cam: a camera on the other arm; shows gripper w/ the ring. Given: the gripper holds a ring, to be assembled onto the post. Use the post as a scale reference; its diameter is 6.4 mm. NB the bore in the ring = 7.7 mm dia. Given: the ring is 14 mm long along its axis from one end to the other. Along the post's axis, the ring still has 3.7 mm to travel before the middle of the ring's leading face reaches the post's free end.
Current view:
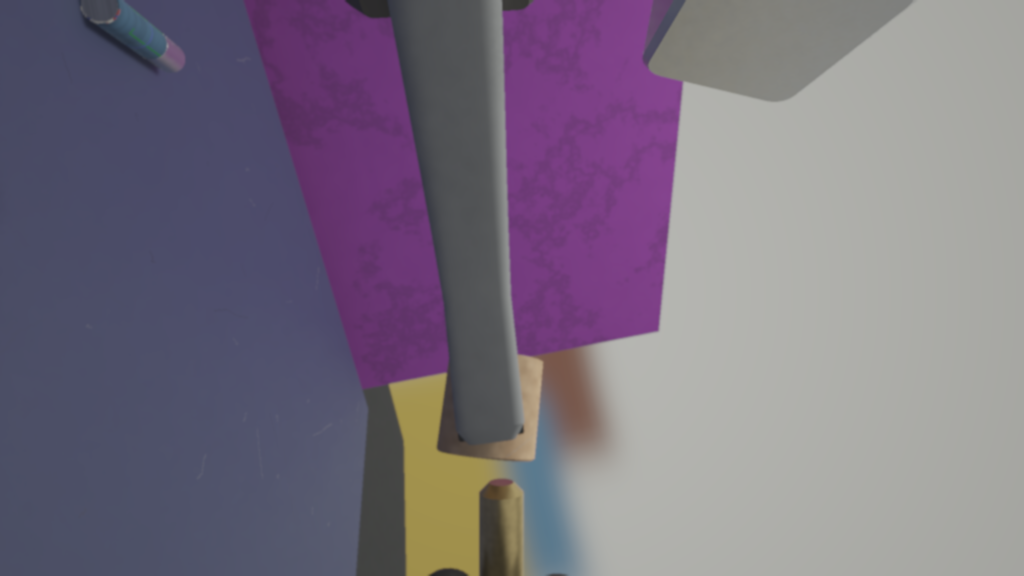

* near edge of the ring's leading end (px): (485, 459)
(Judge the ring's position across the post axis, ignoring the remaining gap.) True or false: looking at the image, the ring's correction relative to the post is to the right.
True
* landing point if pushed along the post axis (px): (485, 481)
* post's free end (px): (501, 482)
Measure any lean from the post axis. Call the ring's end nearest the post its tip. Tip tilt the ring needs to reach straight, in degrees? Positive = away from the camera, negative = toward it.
+10°
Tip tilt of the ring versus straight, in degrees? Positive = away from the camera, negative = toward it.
-10°
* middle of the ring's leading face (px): (485, 455)
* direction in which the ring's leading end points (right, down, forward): [-0.10, 0.96, -0.26]
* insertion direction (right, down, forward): [0.00, 1.00, -0.09]
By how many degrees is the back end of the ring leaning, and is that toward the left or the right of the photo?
6°, toward the right.
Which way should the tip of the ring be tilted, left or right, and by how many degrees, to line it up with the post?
Right, 6 degrees
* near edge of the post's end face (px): (501, 485)
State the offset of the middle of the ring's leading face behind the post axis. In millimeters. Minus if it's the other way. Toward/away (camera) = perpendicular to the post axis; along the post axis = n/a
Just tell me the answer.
0
